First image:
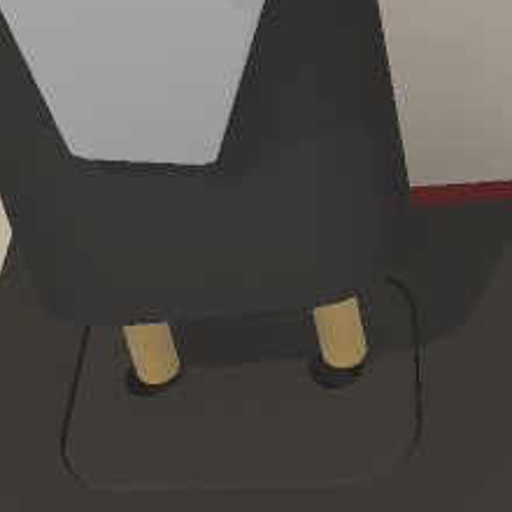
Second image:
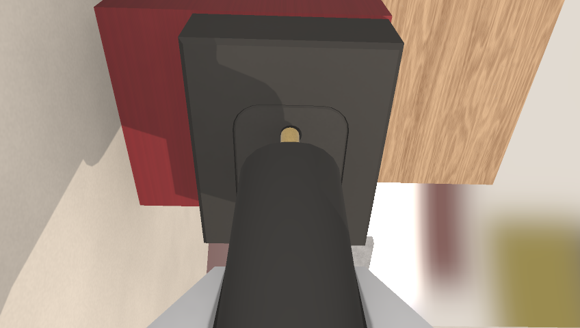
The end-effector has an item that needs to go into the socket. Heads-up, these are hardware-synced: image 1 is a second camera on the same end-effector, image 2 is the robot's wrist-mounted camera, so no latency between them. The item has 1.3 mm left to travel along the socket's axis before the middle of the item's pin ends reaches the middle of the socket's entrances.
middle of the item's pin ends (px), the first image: [251, 363]
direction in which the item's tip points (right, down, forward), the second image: [0.00, -0.60, 0.80]
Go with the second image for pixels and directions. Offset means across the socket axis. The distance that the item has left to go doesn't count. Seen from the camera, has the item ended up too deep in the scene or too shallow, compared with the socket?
Too shallow
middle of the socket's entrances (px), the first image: [241, 372]
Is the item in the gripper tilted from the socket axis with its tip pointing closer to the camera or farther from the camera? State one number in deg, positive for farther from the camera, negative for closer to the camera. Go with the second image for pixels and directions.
-1
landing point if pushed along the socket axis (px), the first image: [253, 372]
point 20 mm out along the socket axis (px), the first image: [206, 221]
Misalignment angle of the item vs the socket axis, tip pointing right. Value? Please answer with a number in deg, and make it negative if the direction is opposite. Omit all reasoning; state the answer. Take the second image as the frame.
0
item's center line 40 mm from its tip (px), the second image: [290, 299]
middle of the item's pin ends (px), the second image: [289, 165]
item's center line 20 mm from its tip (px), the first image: [211, 210]
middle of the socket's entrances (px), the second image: [289, 166]
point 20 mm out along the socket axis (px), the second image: [290, 219]
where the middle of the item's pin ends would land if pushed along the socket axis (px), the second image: [289, 162]
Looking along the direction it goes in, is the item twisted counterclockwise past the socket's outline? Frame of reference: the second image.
Yes.
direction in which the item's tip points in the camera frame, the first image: [0.22, 0.85, 0.47]
